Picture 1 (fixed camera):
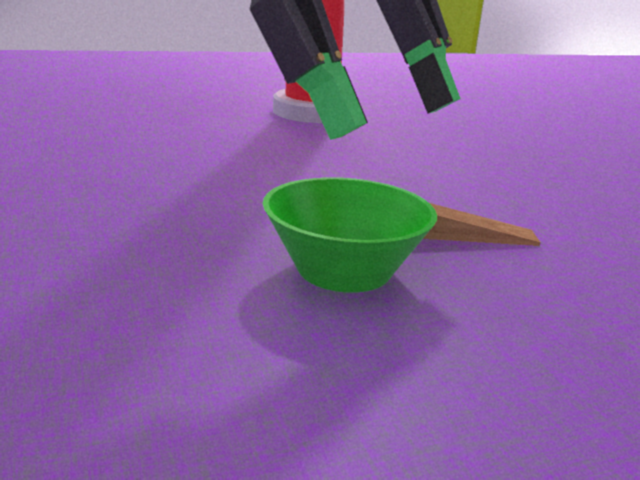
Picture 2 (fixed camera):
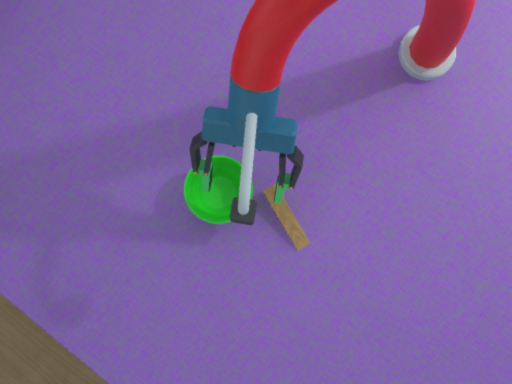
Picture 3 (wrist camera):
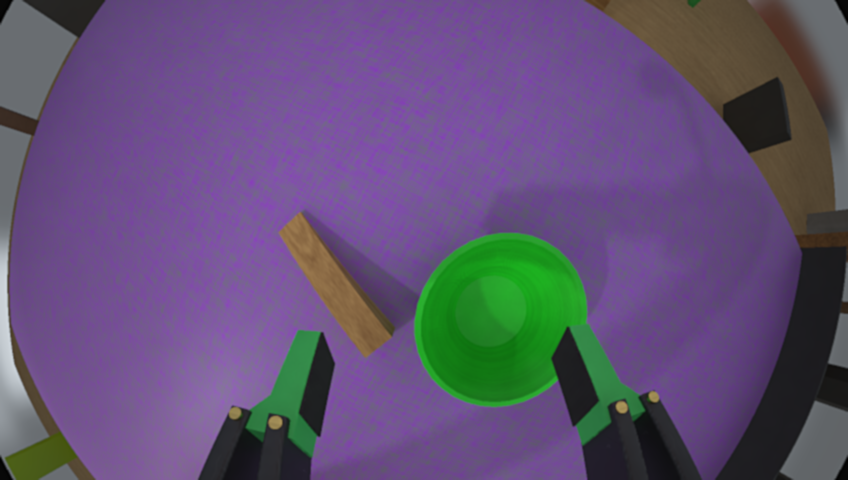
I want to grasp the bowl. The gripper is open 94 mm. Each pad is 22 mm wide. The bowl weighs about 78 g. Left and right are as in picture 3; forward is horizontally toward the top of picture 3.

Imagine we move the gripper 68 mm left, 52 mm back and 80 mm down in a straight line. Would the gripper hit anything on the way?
Yes
